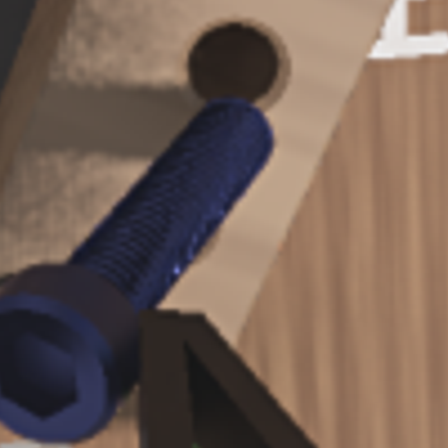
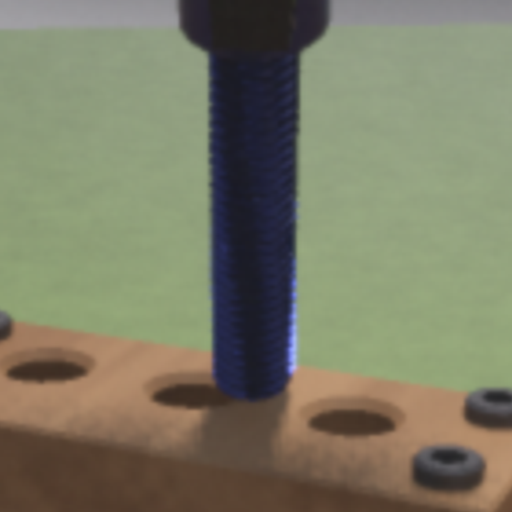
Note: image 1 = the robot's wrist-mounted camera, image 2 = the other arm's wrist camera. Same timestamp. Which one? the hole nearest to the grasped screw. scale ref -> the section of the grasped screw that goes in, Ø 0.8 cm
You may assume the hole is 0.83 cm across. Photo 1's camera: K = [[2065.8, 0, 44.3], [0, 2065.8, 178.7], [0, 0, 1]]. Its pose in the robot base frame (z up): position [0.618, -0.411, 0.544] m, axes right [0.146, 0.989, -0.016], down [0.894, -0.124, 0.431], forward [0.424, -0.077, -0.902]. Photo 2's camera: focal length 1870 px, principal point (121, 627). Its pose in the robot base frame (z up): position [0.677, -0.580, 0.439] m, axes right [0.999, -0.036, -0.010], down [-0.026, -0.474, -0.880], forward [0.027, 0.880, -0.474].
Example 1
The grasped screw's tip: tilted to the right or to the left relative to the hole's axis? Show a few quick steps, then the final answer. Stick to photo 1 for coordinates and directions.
Tip at (234, 135)
30 mm back along its center line: (114, 281)
If it were straight, that would be at (260, 296)
The difference has a component of 142.3 px to the left
At about 12.93 px/mm, that's 142.3 / 12.93 = 11.0 mm
Its tail end leans asin(11.0 / 30) = 22° that way, so its tip points to the right
Answer: right

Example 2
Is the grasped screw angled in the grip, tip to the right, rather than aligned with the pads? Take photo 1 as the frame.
yes

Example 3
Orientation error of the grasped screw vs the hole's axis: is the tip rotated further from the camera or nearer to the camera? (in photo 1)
further

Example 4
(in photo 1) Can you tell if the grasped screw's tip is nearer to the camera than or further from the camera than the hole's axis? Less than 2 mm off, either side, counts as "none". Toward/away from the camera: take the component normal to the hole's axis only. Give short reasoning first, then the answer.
Photo 1: tip at (234, 135), hole at (233, 70)
Photo 2: tip at (252, 376), hole at (193, 389)
Let g be the gap along the axis, d the offset away from photo 1's camera, and s the offset to the right in photo 1
s ≈ -0.9 mm
In photo 1 it looks 5.8 mm out along the axis: 0.39 g + 0.92 d + 0.01 s = 5.8
In photo 2 it looks 1.3 mm out along the axis: 0.93 g + 0.04 d + 0.36 s = 1.3
Solving: g = 1.5 mm, d = 5.7 mm
Answer: further
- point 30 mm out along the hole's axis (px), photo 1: (259, 220)
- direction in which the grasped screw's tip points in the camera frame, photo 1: [0.39, -0.40, 0.83]
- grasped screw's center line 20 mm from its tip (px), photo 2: (253, 209)
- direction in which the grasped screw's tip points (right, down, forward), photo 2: [0.05, 0.64, 0.77]
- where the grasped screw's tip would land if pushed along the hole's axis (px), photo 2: (252, 390)
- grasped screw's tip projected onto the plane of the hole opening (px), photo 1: (233, 128)

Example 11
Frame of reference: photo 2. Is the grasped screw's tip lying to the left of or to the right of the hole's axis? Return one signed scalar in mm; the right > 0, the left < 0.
5.7
